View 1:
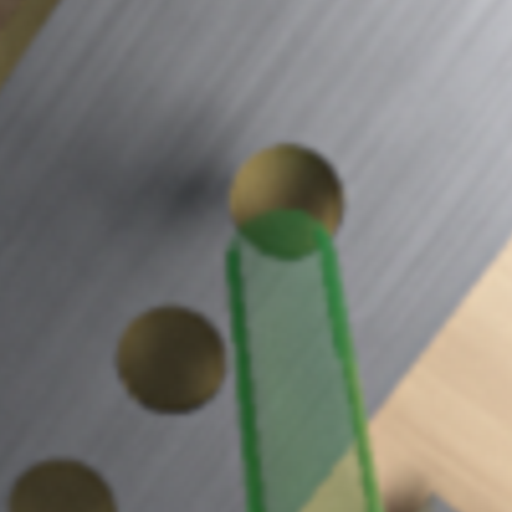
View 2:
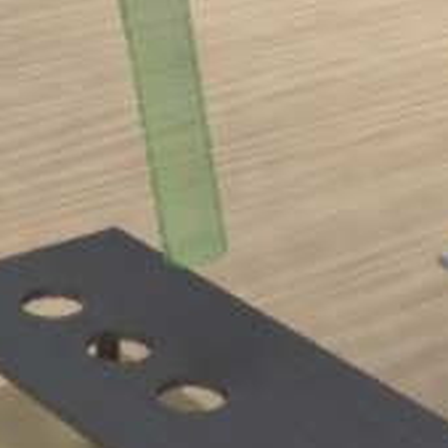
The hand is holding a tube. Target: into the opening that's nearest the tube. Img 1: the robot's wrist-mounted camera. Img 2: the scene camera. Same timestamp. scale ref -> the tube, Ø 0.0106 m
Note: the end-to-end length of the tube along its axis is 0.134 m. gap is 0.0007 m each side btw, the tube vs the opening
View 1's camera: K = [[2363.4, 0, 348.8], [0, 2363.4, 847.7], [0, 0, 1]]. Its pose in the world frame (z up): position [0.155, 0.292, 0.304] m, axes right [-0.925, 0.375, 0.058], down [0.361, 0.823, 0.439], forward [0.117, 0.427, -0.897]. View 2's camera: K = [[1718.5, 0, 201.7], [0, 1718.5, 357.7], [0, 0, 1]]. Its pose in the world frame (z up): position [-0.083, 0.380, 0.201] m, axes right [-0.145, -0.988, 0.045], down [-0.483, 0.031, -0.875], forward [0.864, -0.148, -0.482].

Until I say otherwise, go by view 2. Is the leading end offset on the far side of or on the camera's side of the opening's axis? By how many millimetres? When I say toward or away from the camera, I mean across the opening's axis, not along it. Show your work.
Leading end at (196,253), opening at (191,393)
Gap along the axis ≈ 25.4 mm
Pushed straight in, it lands at (190,388)
Its miss has a component of 4.7 px away from the camera
Scale that way ≈ 2.94 px/mm
Offset = 4.7 / 2.94 = 1.6 mm
=> Far side, 1.6 mm
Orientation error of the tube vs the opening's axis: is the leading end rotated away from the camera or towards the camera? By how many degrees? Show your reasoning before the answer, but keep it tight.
If it were straight, the tube would be seen about 65° from end-on
It's seen about 67° from end-on
Its rear end leans 67 - 65 = 2° away from the camera, so its leading end points towards the camera
=> Towards, 2 degrees
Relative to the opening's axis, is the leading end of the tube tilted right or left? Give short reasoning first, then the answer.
Leading end at (196,253)
30 mm back along its center line: (166,77)
If it were straight, that would be at (204,77)
The difference has a component of 38.1 px left
At about 6.46 px/mm, that's 38.1 / 6.46 = 5.9 mm
Its rear end leans asin(5.9 / 30) = 11° that way, so its leading end points right
=> Right
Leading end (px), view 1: (281,262)
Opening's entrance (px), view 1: (287,202)
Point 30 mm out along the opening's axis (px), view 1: (299,266)
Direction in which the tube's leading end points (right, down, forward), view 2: [0.15, 0.88, 0.45]
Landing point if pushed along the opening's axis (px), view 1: (273,209)
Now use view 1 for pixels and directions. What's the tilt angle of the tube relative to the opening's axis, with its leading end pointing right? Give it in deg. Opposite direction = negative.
-1
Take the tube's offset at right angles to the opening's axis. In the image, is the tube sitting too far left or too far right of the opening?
Left
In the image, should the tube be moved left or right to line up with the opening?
Right
